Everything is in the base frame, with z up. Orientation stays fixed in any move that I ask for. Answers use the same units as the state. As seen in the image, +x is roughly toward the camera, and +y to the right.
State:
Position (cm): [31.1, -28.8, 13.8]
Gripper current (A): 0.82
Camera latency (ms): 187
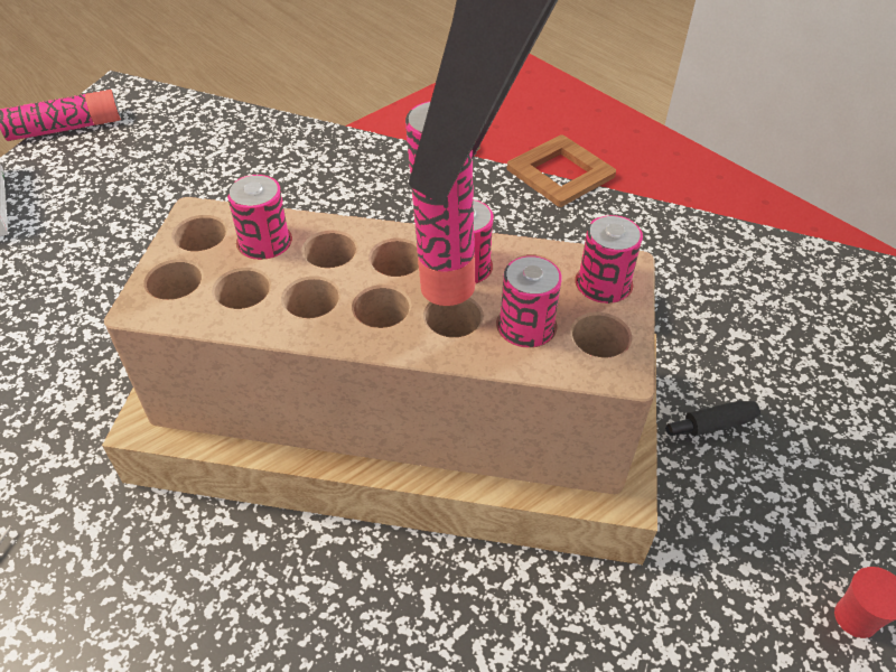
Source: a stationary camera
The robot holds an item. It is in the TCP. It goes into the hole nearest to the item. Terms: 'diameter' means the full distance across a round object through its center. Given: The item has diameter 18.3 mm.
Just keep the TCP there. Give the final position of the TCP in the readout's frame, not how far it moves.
[31.1, -28.8, 13.8]
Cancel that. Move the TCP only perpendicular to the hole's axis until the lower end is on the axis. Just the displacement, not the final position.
[0.5, 0.2, 0.0]
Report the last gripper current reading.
0.82 A
